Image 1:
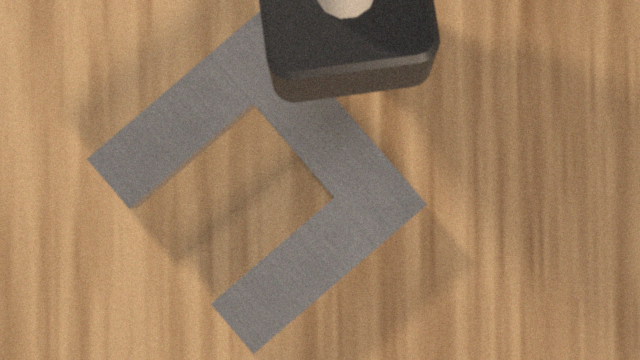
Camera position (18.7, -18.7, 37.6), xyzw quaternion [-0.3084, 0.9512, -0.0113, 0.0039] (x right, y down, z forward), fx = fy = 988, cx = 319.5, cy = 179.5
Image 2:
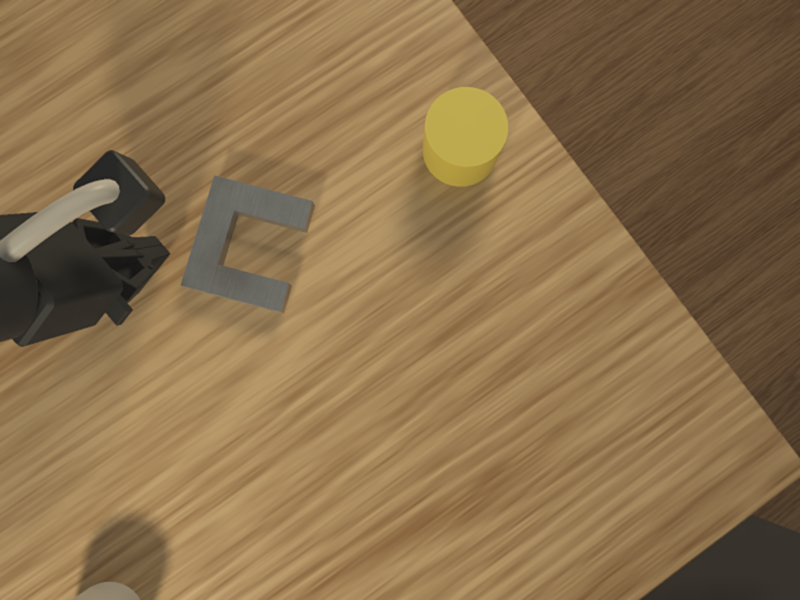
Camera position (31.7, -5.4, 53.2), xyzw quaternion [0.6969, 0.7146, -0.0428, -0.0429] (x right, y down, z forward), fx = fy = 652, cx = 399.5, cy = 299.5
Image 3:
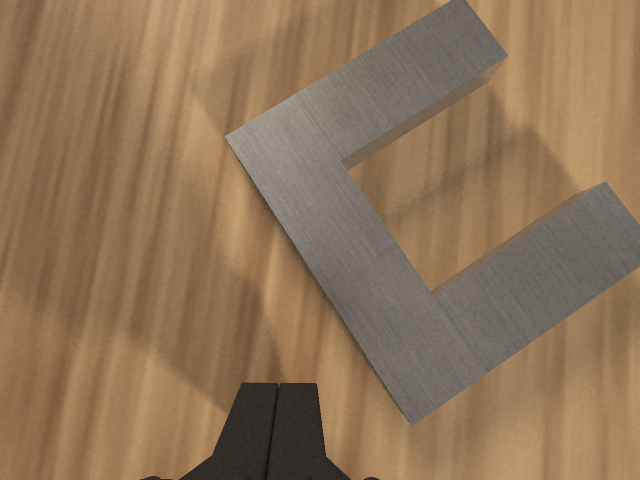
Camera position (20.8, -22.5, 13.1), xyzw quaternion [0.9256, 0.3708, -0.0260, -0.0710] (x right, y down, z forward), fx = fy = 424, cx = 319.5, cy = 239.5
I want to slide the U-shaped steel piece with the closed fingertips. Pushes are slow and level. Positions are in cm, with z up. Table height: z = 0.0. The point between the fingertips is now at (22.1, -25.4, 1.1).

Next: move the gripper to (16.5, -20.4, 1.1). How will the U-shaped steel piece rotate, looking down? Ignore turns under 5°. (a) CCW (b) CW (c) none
b

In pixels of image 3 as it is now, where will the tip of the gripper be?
(260, 150)

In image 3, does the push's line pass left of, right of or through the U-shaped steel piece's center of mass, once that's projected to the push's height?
Left of it
